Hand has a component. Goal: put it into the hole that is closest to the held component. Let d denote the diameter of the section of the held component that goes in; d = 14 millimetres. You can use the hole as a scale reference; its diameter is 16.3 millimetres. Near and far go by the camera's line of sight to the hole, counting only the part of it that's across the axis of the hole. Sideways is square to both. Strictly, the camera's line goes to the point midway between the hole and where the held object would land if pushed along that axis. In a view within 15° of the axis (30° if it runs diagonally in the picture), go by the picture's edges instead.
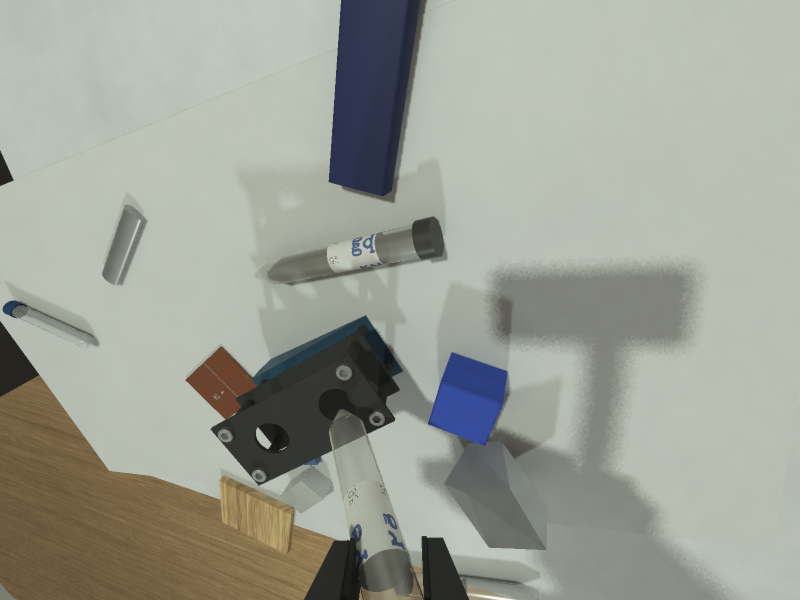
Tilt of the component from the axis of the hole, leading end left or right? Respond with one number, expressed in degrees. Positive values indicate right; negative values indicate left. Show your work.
Leading end at (342, 412)
50 mm back along its center line: (366, 502)
If it were straight, that would be at (306, 509)
The difference has a component of 53.9 px right
At about 3.25 px/mm, that's 53.9 / 3.25 = 16.6 mm
Its back end leans asin(16.6 / 50) = 19° that way, so its leading end points left
=> -19
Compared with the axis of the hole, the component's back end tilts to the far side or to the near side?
Near side
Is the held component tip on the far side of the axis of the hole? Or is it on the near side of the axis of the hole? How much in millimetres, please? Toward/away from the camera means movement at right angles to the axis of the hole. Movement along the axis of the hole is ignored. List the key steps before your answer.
Leading end at (342, 412), hole at (337, 405)
Gap along the axis ≈ 2.3 mm
Pushed straight in, it lands at (343, 409)
Its miss has a component of 1.8 px to the far side
Scale that way ≈ 1.97 px/mm
Offset = 1.8 / 1.97 = 0.9 mm
=> Far side, 0.9 mm
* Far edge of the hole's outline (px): (331, 420)
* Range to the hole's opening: 17.7 cm
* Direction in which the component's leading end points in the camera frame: [-0.29, -0.29, 0.91]
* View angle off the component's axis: 34°
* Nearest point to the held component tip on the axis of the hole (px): (335, 408)
